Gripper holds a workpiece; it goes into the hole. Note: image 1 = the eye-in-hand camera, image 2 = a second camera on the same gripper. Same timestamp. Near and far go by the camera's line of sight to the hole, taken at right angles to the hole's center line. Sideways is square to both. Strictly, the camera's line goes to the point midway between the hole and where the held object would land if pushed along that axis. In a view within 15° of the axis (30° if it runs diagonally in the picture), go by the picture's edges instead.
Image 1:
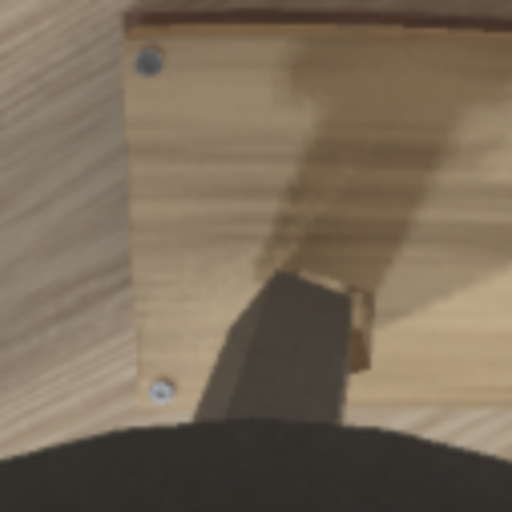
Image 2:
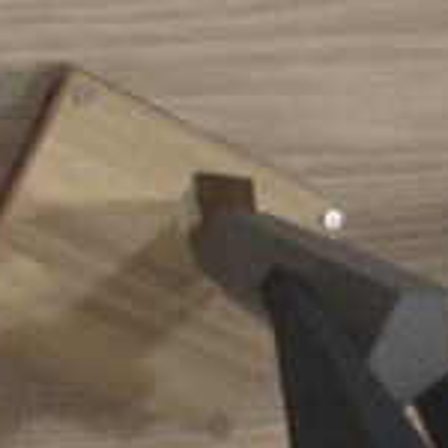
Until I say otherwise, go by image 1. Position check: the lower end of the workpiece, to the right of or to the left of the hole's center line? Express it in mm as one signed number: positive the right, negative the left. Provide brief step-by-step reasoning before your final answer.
Tip at (297,329), hole at (316,331)
Gap along the axis ≈ 12.3 mm
Pushed straight in, it lands at (294,307)
Its miss has a component of 18.5 px to the left
Scale that way ≈ 4.46 px/mm
Offset = 18.5 / 4.46 = 4.1 mm
Answer: -4.1
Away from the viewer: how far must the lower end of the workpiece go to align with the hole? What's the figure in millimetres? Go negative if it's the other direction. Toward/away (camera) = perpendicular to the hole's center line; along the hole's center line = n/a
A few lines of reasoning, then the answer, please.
Image 1: tip at (297,329), hole at (316,331)
Image 2: tip at (236,249), hole at (217,216)
Let g be the gap along the axis, d the offset away from image 1's camera, and s the offset to the right in image 1
s ≈ -4.2 mm
In image 1 it looks -1.1 mm out along the axis: 0.41 g + 0.91 d + 0.02 s = -1.1
In image 2 it looks 5.9 mm across the axis (down is positive): -0.98 d + 0.17 s = 5.9
Solving: g = 12.5 mm, d = -6.7 mm
Answer: 6.7
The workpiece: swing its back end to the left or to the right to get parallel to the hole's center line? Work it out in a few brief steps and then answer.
Tip at (297,329)
30 mm back along its center line: (279,398)
If it were straight, that would be at (304,397)
The difference has a component of 24.5 px to the left
At about 5.53 px/mm, that's 24.5 / 5.53 = 4.4 mm
Its back end leans asin(4.4 / 30) = 8° that way, so its tip points to the right
Answer: right
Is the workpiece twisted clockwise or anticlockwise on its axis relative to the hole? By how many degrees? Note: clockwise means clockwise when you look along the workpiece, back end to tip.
0 degrees
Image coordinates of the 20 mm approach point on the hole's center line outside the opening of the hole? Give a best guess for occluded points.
(322,371)
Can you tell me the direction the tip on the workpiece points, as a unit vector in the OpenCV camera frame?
[0.15, -0.44, 0.89]
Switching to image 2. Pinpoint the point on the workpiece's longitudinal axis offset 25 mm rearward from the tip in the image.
(280,274)
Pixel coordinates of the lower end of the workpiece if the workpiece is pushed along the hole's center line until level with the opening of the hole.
(222,241)
